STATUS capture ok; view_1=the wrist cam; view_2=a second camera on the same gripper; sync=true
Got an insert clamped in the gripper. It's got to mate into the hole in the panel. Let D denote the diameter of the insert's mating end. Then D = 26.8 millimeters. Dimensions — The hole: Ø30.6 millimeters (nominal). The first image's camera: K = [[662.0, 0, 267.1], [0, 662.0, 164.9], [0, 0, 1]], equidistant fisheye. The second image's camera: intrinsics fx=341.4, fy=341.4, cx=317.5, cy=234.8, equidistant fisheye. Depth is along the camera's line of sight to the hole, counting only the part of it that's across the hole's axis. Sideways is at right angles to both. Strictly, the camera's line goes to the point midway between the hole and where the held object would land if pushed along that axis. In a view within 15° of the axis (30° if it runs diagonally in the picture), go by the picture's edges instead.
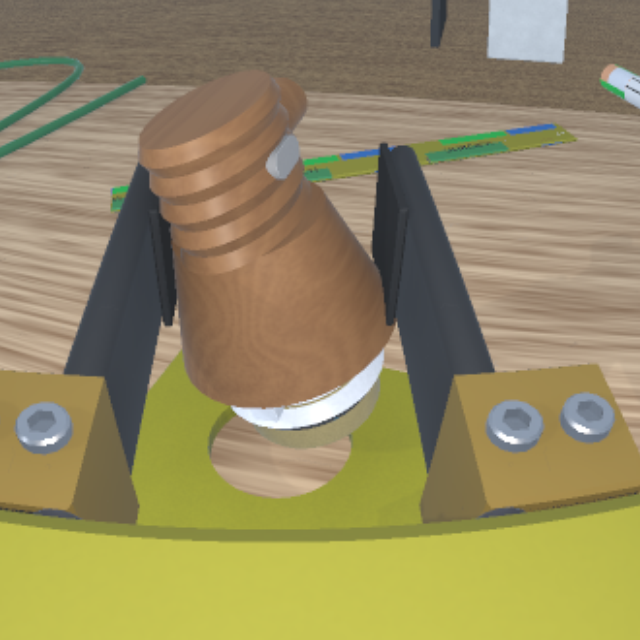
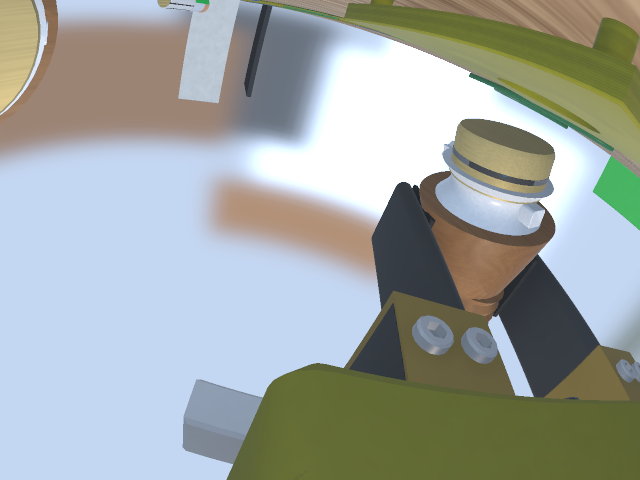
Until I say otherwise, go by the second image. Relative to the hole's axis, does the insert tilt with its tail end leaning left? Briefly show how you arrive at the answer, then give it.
Tip at (508,134)
50 mm back along its center line: (460,283)
If it were straight, that would be at (430,283)
The difference has a component of 26.1 px right
At about 3.1 px/mm, that's 26.1 / 3.1 = 8.4 mm
Its tail end leans asin(8.4 / 50) = 10° that way, so its tip points left
Final answer: no

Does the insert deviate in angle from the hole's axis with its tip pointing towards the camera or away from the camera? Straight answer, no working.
towards
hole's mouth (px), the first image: (279,439)
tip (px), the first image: (315,399)
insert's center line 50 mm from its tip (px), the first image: (235,185)
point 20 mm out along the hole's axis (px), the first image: (273,375)
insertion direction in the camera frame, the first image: [0.07, 0.89, 0.45]
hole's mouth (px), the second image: (549,104)
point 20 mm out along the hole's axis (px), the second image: (518,171)
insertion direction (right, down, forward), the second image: [0.26, -0.80, -0.53]
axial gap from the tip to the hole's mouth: 12.2 mm
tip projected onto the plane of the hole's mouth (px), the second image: (526,91)
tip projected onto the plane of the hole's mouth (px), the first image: (316,437)

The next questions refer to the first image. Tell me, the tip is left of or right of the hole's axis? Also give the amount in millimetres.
right, 7.9 mm

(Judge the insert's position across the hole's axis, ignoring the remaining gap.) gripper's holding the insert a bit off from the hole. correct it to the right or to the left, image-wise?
to the left
